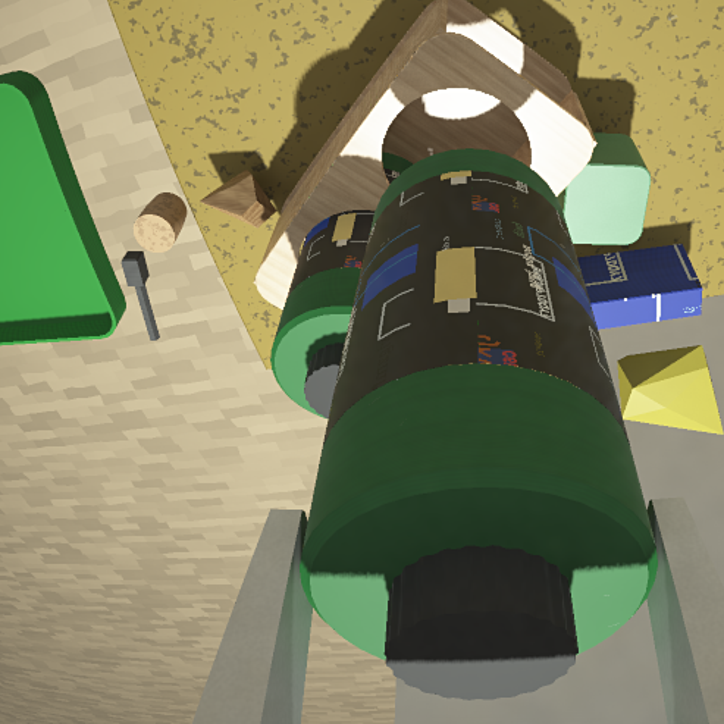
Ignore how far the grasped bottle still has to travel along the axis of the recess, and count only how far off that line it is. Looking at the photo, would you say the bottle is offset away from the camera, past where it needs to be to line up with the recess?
No

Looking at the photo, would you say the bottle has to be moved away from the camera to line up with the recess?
Yes

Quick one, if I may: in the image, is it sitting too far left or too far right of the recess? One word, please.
right

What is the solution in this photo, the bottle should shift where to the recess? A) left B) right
A

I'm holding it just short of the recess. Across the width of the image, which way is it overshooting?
To the right.

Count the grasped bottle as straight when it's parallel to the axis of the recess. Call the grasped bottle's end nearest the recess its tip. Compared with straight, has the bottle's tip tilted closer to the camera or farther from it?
Farther from the camera.

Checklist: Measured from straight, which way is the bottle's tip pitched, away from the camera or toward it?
The tip is pitched 5.0° away from the camera.
